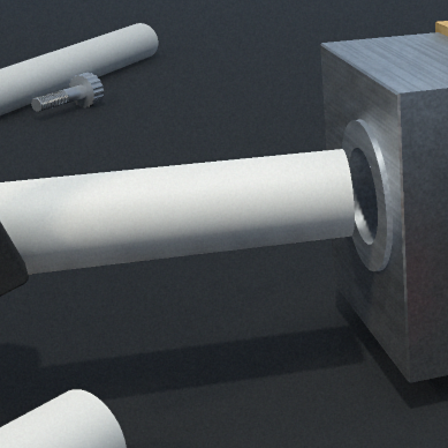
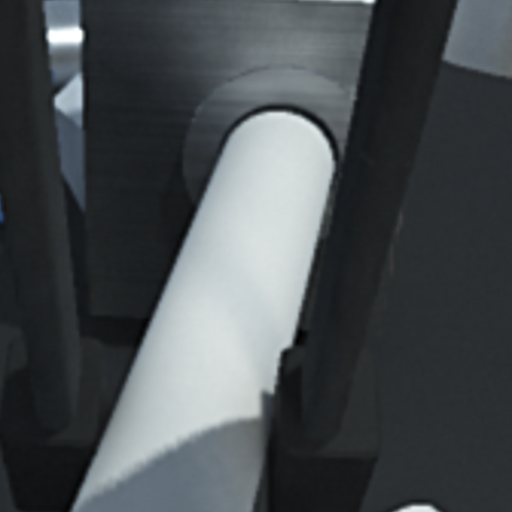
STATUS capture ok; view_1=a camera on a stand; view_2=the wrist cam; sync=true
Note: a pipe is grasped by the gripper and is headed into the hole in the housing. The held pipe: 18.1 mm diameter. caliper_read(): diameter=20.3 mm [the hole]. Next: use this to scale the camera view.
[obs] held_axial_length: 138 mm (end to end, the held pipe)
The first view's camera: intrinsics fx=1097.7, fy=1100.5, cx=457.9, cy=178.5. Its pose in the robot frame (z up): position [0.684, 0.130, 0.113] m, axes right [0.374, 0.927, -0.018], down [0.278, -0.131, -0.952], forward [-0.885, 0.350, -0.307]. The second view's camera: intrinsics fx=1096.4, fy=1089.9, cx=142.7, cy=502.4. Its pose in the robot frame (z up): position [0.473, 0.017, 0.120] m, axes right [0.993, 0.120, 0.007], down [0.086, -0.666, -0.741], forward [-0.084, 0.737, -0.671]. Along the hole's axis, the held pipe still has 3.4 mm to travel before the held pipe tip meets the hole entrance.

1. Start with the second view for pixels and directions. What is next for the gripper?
Swing the pipe's rear end 6° to the right, pivoting on its tip. Move the pipe 1.2 mm further from the camera. Then push it straight in.
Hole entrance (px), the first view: [362, 196]
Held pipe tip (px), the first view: [346, 192]
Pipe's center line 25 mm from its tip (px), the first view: [223, 205]
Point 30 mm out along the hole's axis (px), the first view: [217, 216]
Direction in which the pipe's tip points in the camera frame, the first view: [0.96, -0.10, 0.25]
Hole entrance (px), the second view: [277, 164]
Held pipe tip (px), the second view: [277, 166]
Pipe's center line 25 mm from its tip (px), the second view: [252, 240]
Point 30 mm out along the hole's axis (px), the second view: [271, 253]
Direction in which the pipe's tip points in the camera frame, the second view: [0.23, -0.66, 0.72]
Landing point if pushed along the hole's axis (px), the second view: [277, 157]
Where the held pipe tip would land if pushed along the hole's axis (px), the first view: [362, 190]
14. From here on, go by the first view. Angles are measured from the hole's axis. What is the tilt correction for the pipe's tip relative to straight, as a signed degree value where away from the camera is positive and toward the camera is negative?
+6°
